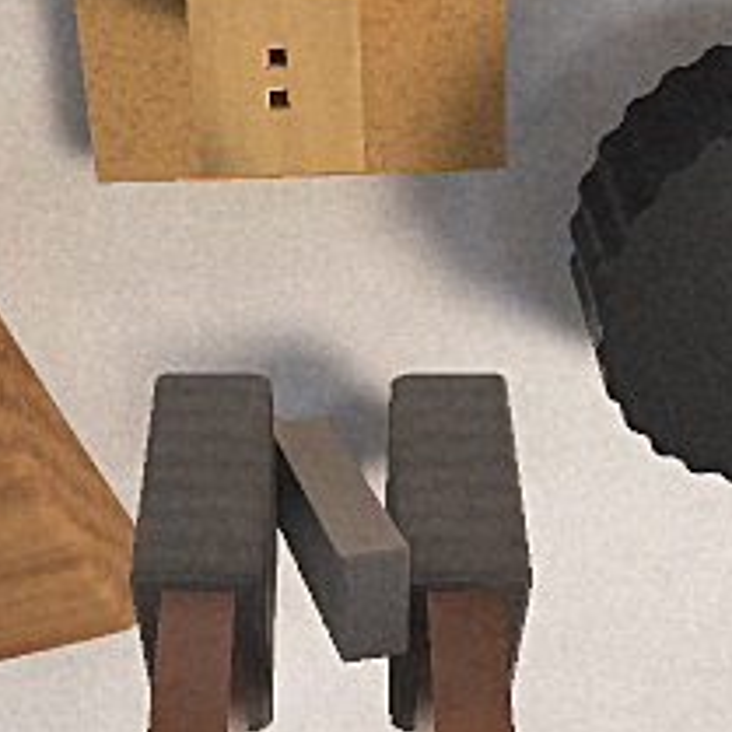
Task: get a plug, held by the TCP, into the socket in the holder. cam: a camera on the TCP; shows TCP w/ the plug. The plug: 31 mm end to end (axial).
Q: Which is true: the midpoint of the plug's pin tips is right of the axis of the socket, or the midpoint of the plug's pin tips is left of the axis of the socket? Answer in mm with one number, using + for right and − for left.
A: 2.3

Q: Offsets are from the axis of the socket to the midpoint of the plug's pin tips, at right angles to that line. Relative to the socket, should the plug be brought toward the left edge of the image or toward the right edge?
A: It should be brought toward the left edge.

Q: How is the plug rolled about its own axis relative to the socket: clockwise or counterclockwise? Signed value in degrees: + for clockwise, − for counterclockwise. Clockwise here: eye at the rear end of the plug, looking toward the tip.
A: 2

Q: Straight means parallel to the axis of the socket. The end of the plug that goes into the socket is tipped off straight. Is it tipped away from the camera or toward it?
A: away

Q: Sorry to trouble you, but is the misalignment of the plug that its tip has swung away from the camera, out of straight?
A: Yes

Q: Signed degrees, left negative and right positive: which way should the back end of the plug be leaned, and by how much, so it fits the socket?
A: -12°

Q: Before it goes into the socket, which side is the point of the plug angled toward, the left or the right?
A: It's angled toward the left.

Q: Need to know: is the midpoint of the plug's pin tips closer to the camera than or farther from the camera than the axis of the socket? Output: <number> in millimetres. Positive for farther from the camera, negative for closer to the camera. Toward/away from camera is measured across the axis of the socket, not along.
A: 29.2

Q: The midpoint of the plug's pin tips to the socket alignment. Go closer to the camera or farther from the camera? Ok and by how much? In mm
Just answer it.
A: Closer, 29.2 mm
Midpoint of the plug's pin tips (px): (281, 435)
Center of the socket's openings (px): (277, 78)
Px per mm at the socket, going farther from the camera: 11.7
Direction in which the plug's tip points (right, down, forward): [-0.23, -0.09, 0.97]

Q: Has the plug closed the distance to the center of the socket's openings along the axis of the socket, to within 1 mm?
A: No
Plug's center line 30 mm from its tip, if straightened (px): (268, 708)
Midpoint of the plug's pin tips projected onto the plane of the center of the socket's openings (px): (284, 384)
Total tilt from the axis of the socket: 21 deg
